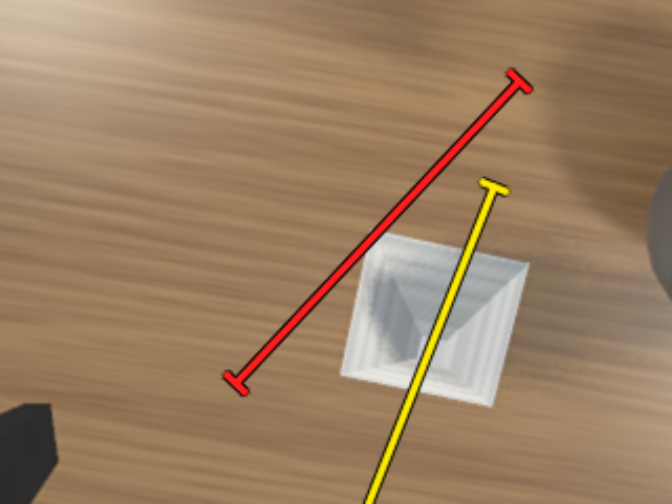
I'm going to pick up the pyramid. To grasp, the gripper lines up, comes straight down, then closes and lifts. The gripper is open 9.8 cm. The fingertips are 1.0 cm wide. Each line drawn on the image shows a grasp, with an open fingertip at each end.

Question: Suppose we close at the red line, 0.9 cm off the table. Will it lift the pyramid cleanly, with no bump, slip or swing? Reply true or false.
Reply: false
